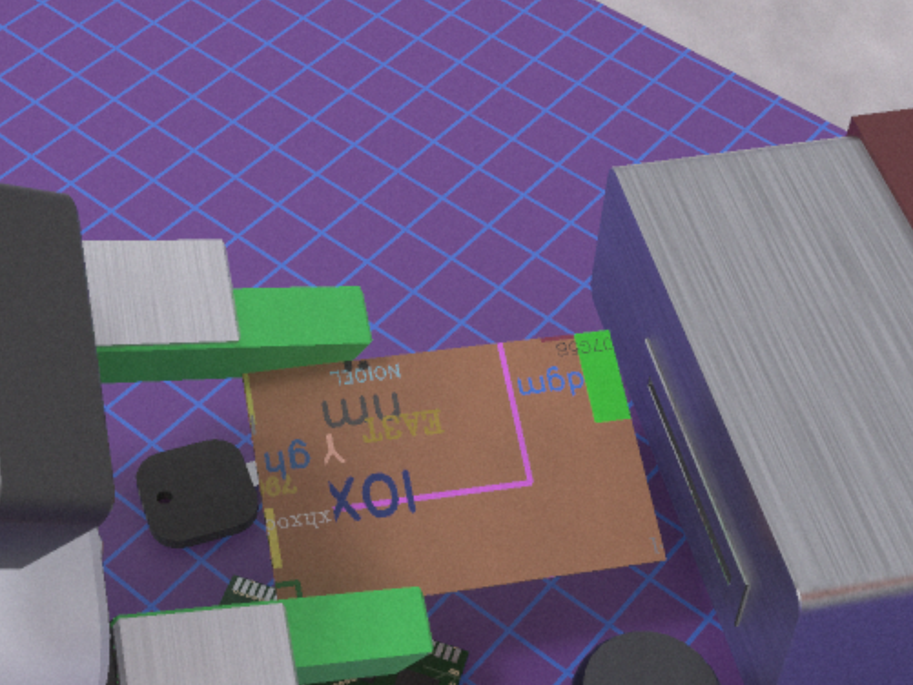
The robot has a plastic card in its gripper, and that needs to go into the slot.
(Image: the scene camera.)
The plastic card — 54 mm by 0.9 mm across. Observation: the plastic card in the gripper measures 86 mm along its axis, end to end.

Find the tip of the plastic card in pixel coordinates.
(636, 442)

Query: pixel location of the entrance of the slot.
(687, 476)

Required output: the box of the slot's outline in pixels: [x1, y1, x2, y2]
[647, 376, 731, 585]

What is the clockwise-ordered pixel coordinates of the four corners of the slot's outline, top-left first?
(649, 376), (731, 576), (728, 585), (647, 385)

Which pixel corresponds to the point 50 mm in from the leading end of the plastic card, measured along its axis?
(422, 470)

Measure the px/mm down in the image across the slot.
4.5

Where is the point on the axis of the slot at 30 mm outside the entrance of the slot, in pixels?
(560, 496)

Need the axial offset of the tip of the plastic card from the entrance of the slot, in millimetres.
11 mm

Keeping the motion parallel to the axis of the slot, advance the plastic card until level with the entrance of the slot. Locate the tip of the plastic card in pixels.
(684, 434)

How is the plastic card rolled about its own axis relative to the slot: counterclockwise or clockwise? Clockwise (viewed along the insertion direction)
Clockwise

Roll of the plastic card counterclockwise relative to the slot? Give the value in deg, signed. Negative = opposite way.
-20

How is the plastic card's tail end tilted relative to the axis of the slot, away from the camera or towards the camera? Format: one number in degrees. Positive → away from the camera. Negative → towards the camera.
-3

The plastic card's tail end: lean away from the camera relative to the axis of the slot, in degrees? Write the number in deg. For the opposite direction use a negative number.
-3

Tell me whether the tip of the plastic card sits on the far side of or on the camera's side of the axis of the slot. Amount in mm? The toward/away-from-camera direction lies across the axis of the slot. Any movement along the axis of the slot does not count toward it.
Camera's side, 3 mm

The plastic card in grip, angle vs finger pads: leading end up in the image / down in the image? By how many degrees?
0 deg

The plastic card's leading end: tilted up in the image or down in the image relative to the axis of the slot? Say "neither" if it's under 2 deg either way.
neither
